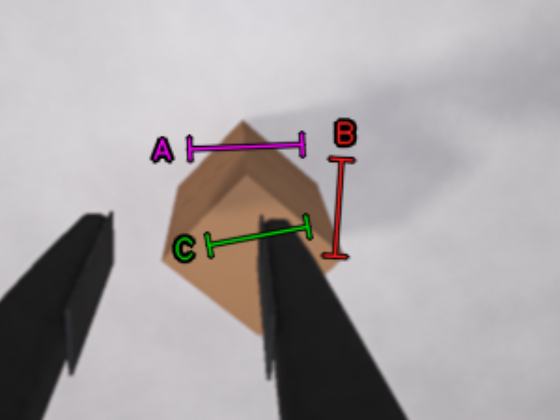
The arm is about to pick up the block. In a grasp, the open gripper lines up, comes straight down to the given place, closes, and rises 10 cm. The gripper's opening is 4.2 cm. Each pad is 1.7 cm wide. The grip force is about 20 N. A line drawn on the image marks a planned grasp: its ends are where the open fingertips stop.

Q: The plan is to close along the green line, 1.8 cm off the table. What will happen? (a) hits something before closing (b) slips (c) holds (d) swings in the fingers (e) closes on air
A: a
